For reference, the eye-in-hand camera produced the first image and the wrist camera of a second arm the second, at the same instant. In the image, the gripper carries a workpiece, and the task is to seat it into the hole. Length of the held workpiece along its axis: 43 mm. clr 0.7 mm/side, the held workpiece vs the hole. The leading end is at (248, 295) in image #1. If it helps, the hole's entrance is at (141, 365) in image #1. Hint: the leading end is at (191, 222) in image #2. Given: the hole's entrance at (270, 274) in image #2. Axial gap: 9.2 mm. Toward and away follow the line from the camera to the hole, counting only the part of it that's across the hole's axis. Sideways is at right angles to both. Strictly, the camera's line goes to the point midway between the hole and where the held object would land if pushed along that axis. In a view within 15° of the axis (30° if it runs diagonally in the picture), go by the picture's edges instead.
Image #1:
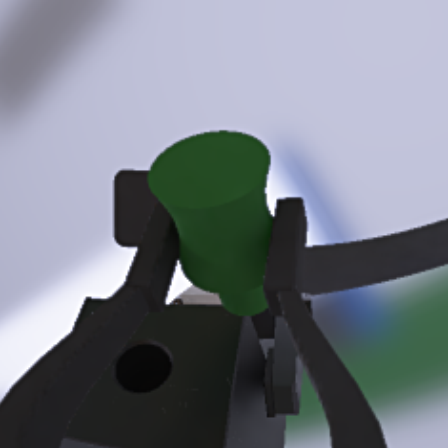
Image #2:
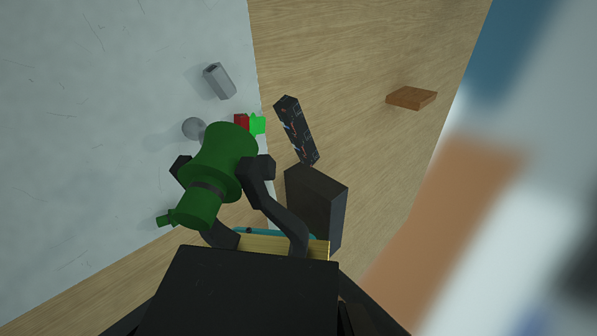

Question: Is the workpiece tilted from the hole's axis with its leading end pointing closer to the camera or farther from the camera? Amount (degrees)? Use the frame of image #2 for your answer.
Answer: 0.0°
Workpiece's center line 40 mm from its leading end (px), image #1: (211, 177)
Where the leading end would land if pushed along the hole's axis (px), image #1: (255, 316)
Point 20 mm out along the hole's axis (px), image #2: (281, 226)

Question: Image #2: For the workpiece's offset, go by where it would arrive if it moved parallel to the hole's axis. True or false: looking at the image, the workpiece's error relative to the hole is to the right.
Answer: False

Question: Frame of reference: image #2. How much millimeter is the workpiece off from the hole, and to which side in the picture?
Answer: 34 mm to the left
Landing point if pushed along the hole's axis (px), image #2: (178, 246)

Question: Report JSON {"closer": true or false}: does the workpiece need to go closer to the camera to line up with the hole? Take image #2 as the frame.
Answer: {"closer": false}

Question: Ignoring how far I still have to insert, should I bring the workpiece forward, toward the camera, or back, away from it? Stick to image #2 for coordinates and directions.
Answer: I should bring it back.
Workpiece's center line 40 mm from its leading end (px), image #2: (229, 147)
